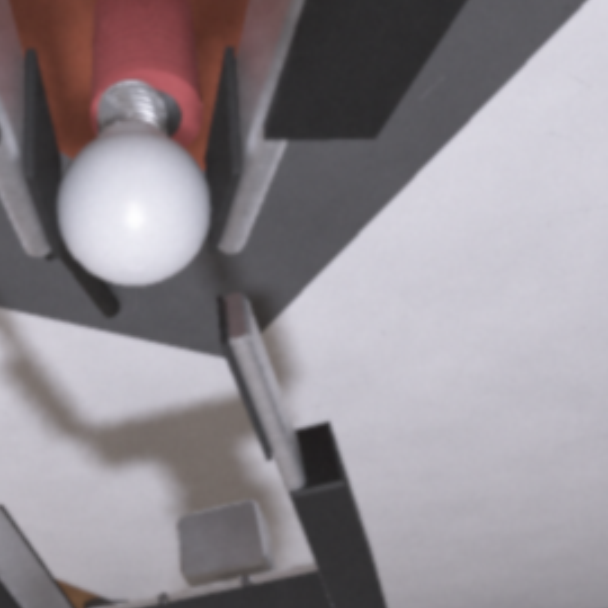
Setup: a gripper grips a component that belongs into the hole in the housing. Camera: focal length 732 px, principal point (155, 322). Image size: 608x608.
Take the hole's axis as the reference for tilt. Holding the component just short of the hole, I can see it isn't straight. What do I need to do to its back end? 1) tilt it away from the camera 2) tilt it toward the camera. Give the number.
1
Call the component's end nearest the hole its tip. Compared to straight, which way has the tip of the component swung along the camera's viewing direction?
Away from the camera
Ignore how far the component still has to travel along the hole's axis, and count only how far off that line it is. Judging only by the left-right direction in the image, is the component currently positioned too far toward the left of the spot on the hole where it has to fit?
Yes
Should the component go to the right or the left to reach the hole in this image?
The right
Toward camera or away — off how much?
5.8 mm toward the camera.
